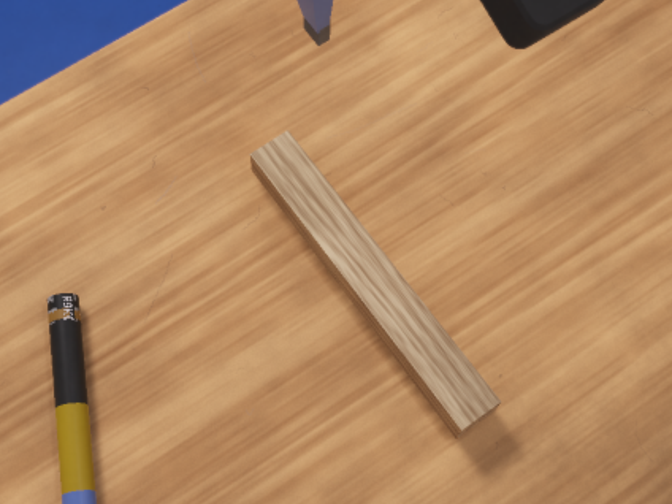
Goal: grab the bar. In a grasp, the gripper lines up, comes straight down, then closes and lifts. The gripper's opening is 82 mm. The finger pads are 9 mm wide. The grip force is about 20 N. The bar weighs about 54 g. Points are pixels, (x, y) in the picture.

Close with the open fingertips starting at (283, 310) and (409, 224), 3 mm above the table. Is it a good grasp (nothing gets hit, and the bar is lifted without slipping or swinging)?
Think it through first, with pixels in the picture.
Way in: clear.
The fingers overlap it by 18 mm from their tips.
Width at the pads: 24 mm
Once gripped, the pads press on it head-on.
Weight: about 54 g
Center of mass: (369, 279), 15 mm horizontally from the middle of where it's gripped
The pads can hold that.
Answer: Yes
